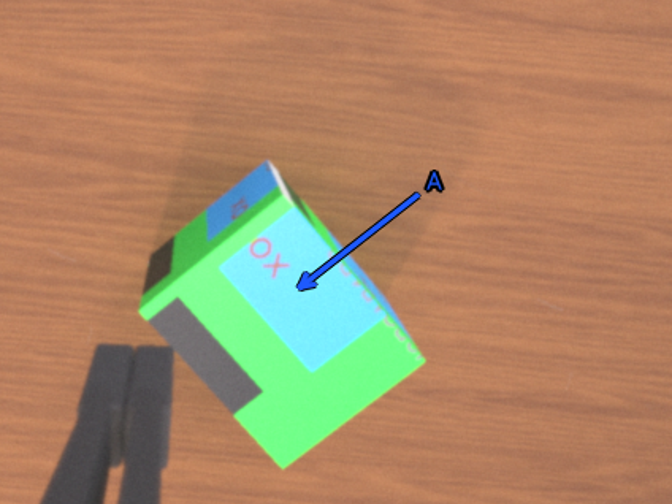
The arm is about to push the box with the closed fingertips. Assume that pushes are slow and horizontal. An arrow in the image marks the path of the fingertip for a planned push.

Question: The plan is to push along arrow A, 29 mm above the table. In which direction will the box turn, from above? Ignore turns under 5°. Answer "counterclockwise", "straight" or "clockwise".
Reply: straight

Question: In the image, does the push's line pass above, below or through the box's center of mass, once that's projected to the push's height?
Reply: Through it

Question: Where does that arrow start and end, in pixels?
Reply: From [417, 195] to [300, 287]
